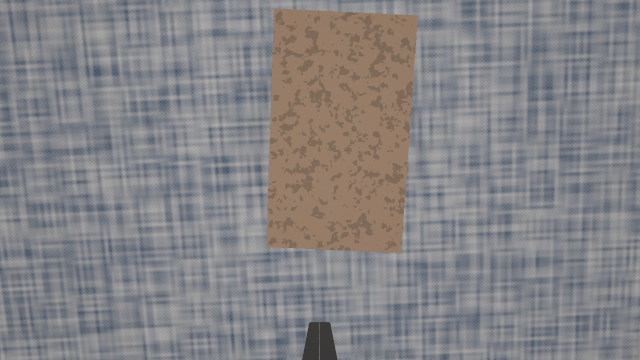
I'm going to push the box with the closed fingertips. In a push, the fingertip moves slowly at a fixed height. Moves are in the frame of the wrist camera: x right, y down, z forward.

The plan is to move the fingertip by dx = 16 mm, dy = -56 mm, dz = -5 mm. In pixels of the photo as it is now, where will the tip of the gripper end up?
[358, 194]

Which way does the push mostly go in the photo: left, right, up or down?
up

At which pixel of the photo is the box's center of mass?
[333, 140]

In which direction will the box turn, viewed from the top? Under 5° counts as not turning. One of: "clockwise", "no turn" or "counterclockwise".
counterclockwise
